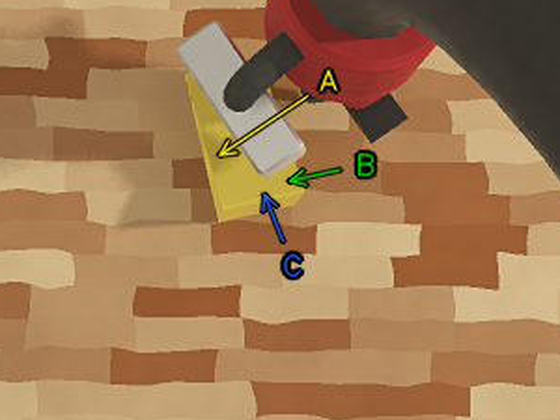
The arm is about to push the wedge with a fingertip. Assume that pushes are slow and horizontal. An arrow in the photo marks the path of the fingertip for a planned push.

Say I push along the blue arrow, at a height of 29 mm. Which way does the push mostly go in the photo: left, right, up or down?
up

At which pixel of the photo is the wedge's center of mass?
(246, 156)

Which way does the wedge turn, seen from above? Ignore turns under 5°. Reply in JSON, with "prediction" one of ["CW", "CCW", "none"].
{"prediction": "none"}
